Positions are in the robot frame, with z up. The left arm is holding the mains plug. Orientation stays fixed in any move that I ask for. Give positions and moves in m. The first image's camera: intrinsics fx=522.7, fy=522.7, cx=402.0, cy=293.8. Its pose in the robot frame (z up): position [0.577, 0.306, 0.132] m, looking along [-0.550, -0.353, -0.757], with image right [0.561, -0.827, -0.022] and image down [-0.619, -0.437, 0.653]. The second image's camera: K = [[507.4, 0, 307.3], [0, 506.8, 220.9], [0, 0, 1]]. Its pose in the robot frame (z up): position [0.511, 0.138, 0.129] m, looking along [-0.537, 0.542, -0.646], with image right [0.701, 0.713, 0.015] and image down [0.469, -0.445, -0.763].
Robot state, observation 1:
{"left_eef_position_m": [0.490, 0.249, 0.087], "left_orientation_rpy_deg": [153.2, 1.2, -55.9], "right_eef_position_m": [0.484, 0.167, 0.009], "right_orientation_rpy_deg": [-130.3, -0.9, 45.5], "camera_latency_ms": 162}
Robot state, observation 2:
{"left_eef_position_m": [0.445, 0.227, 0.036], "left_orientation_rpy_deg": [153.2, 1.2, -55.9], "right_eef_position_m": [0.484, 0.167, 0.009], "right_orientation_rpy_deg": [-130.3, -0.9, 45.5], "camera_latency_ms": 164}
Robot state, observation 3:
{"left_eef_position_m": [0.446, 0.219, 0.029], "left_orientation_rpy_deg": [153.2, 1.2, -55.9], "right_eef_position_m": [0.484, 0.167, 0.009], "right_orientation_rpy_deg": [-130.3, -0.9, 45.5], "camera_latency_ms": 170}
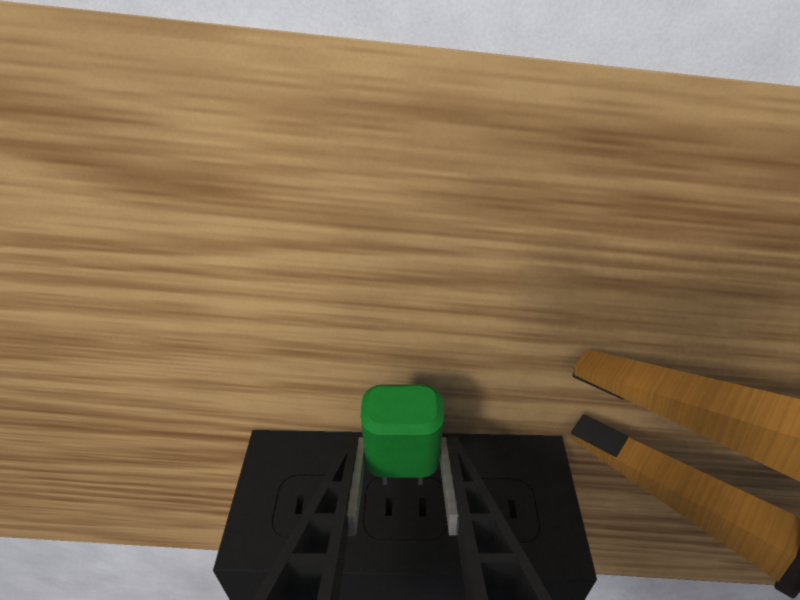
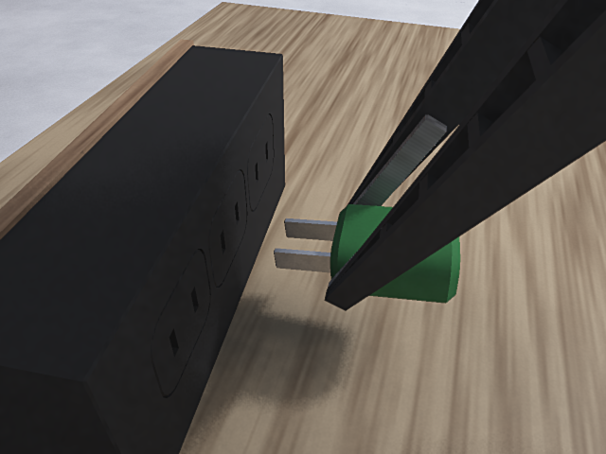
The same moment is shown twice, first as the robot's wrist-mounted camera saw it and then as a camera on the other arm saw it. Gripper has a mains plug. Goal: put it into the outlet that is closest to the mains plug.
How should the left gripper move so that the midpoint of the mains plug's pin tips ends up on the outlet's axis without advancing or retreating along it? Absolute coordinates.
[0.447, 0.218, 0.033]
